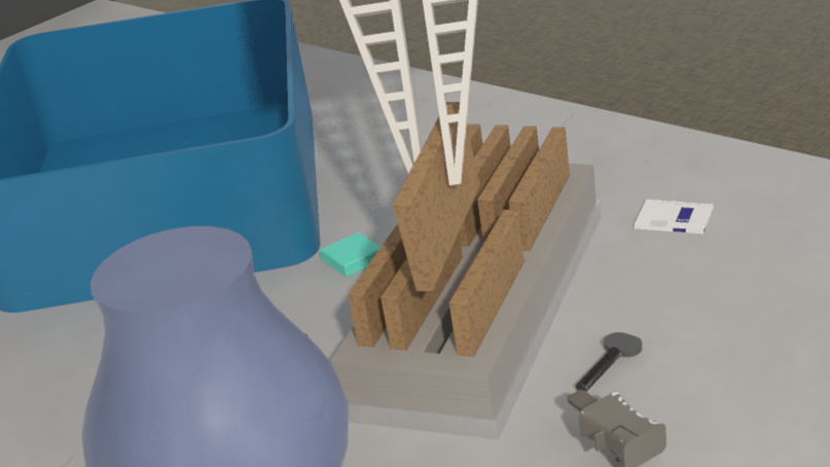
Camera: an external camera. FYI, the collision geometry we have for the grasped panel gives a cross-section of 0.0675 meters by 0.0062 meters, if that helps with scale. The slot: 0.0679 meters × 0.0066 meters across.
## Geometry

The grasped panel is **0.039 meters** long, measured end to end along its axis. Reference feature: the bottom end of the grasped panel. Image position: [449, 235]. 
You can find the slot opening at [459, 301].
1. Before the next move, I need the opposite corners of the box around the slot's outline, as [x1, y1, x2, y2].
[422, 255, 493, 352]
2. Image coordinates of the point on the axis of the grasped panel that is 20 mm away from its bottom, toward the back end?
[439, 192]
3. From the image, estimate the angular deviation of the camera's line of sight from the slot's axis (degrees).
57.1
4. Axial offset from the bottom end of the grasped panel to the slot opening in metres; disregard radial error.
0.0303 m
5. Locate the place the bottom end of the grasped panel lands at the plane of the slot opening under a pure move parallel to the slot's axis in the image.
[459, 301]
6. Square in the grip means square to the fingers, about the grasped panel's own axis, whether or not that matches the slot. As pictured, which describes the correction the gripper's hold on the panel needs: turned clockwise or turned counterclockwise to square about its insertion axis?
It needs to be turned counterclockwise.
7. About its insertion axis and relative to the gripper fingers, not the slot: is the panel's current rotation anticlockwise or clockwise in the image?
clockwise
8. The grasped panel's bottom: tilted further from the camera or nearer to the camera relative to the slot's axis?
further
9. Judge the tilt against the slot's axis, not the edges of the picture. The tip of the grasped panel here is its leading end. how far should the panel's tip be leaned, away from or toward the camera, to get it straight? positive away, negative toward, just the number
-4.6°
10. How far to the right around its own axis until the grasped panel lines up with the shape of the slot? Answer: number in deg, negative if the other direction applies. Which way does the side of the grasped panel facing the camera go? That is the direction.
-2.2
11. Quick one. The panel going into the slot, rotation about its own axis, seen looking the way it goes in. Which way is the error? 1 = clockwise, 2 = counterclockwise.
2
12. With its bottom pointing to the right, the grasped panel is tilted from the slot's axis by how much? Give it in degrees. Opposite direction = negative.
4.6
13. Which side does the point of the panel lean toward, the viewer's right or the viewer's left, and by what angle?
The viewer's right, 4.6°
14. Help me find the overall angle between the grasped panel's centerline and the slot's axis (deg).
6.5
